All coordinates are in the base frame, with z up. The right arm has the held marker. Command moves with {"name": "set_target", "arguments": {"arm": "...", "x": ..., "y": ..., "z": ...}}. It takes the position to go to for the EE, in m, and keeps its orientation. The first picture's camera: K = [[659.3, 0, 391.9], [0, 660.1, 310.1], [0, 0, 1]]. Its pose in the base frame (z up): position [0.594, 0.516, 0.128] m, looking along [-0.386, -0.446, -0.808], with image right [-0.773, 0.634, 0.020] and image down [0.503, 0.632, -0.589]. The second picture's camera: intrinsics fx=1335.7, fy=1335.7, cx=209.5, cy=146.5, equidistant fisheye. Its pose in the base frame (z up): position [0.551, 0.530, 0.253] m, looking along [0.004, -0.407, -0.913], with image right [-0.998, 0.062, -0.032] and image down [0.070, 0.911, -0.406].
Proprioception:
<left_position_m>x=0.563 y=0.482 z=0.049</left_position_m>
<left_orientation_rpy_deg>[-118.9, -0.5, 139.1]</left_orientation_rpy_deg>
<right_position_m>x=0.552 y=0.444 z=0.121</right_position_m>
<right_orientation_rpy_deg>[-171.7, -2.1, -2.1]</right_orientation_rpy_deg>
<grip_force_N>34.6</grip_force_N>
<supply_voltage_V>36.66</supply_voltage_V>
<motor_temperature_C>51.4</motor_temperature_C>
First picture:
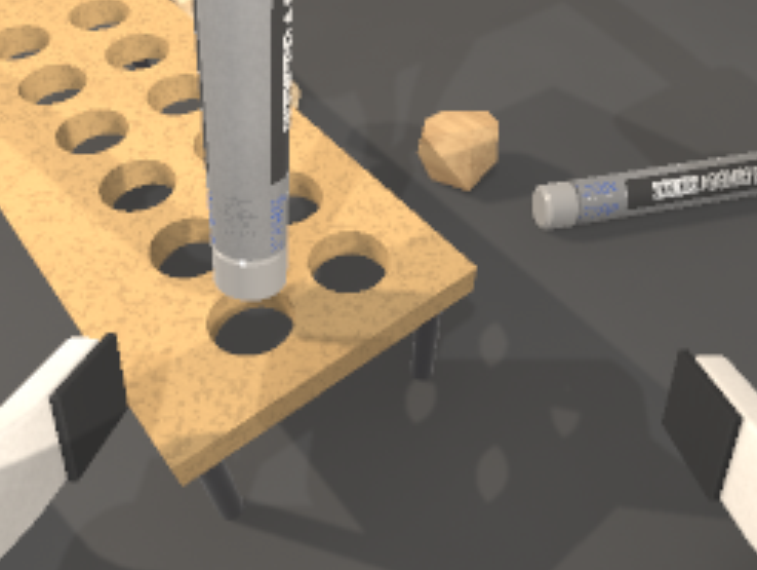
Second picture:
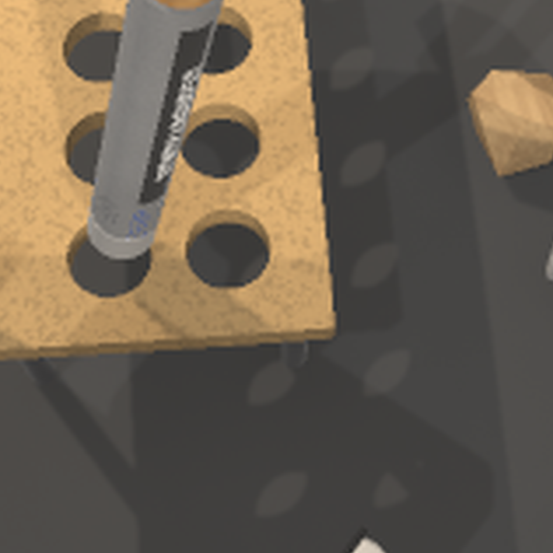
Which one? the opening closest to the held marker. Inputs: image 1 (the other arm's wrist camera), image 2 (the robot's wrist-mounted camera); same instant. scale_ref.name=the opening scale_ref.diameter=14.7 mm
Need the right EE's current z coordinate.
0.121 m
